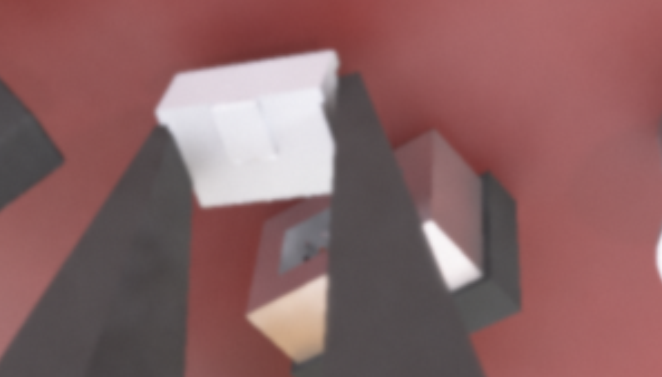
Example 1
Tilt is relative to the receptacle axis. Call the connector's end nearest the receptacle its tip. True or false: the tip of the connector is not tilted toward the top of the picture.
True
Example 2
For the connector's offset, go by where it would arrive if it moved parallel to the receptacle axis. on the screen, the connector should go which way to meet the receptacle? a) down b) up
b
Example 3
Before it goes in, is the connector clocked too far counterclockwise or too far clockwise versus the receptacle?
clockwise
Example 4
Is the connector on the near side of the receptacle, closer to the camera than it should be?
Yes
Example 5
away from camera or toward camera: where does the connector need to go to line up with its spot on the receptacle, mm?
away from camera, 1.6 mm
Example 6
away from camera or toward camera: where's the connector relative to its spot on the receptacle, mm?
toward camera, 1.6 mm
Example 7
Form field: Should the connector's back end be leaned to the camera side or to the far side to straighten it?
The back end should be leaned 8° to the far side.
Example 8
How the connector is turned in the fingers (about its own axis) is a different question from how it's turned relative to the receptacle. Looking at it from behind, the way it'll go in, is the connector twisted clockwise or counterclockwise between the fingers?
clockwise
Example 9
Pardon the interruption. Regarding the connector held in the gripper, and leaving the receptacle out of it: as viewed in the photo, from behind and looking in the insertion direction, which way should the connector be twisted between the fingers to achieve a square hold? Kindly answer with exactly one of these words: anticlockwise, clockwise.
anticlockwise
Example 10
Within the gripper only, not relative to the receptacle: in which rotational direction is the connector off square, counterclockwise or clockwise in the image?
Clockwise
